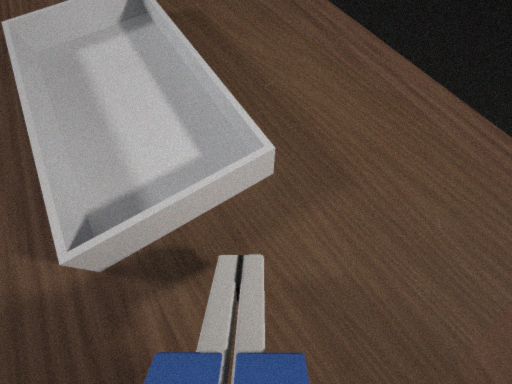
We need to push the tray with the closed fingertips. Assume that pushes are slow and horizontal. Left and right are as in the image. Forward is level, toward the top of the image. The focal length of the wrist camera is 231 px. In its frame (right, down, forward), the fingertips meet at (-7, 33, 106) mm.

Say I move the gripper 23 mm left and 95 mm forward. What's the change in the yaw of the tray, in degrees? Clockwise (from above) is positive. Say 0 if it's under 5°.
-13

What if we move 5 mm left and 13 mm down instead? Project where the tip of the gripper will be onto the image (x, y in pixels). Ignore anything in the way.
(234, 268)
